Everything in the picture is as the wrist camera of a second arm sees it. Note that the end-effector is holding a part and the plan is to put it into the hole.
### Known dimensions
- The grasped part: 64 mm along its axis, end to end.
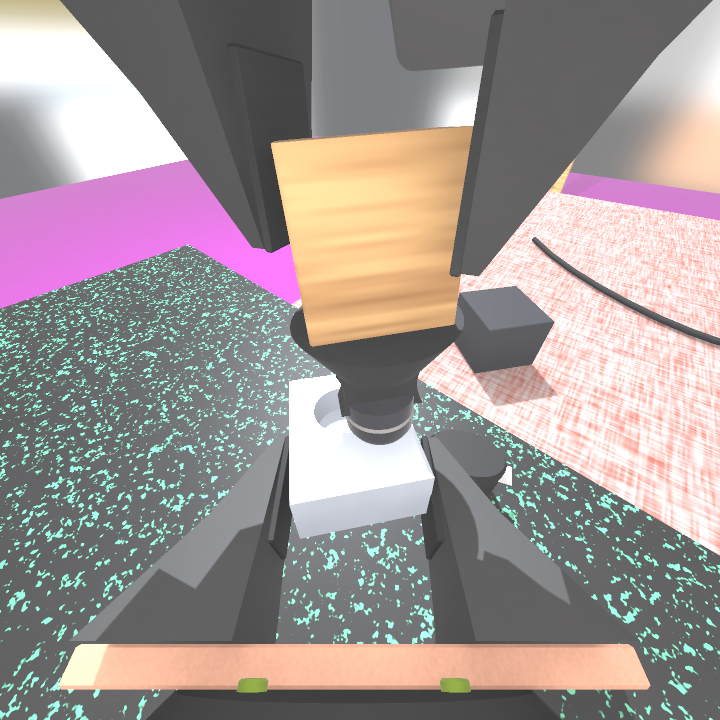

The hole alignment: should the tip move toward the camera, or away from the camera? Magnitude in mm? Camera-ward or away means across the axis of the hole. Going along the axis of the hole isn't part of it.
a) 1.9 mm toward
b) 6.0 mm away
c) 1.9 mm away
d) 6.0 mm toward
b

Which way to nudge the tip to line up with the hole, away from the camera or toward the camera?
away

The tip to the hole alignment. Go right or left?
left

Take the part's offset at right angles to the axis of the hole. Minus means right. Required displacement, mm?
9.6 mm

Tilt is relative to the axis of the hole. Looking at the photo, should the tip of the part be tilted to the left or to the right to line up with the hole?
To the left.

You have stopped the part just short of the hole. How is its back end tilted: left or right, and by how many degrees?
Left, 2°

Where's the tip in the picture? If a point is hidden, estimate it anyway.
(379, 421)

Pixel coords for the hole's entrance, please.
(345, 408)

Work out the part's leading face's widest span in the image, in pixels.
57 px

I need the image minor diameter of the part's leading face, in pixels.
43 px

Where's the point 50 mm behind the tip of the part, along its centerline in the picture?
(371, 230)

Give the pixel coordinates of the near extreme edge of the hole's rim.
(344, 432)

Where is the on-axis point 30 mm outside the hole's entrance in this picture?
(337, 317)

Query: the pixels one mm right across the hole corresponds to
3.5

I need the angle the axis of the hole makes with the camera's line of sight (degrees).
45 degrees

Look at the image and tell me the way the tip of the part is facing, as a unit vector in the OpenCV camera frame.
[0.07, 0.80, 0.60]

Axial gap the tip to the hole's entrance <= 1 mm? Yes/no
yes

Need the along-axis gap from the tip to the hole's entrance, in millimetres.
0.4 mm

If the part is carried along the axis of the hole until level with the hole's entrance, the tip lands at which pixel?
(379, 422)
